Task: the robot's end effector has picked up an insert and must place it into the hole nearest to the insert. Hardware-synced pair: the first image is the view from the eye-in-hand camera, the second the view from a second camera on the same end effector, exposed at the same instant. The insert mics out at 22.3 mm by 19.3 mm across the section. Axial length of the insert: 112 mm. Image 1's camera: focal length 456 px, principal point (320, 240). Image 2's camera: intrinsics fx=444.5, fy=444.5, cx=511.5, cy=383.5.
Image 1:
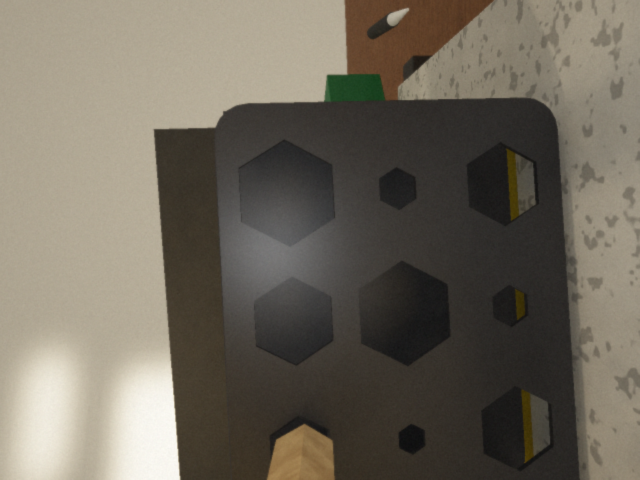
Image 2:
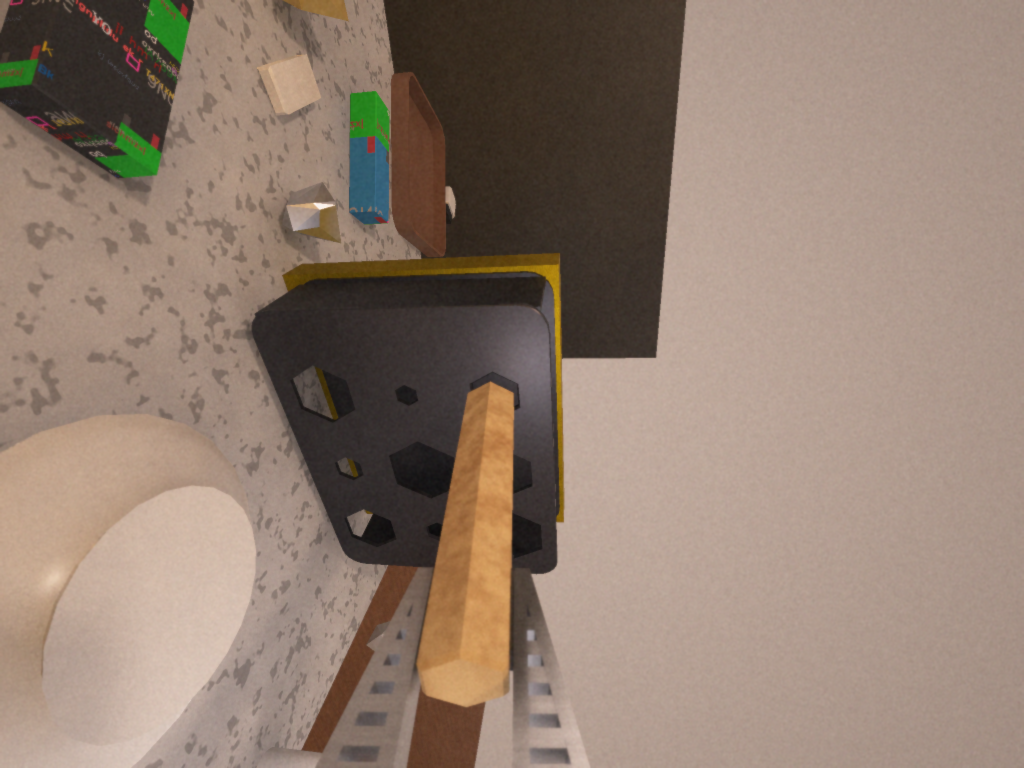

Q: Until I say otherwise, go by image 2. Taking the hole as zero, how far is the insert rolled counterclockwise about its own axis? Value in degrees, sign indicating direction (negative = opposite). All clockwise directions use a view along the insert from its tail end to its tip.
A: -4

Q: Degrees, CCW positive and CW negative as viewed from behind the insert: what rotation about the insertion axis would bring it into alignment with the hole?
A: 4°

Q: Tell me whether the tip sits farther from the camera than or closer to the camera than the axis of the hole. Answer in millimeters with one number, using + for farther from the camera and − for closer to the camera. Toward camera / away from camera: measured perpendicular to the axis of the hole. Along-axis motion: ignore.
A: 0.7

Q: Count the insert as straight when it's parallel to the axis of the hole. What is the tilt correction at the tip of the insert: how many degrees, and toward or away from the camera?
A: 3° toward the camera

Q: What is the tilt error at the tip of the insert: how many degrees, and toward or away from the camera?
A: 3° away from the camera

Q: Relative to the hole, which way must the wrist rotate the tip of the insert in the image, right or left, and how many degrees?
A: Right, 6 degrees

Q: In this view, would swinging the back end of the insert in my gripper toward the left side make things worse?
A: No

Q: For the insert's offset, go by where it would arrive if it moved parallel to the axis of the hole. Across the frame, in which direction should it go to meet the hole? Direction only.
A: right

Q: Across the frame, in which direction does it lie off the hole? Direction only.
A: left
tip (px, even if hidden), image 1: (304, 454)
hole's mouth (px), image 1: (300, 450)
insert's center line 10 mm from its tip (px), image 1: (303, 469)
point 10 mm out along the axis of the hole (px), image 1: (302, 463)
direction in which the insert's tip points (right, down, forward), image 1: [0.01, -0.01, 1.00]
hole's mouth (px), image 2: (495, 395)
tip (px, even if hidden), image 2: (491, 402)
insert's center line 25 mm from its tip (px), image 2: (487, 437)
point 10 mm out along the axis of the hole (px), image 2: (491, 409)
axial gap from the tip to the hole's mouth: 4.7 mm
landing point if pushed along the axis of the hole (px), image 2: (493, 396)
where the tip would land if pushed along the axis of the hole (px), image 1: (303, 448)

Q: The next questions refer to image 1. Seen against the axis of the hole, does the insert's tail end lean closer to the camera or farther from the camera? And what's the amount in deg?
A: 1° farther
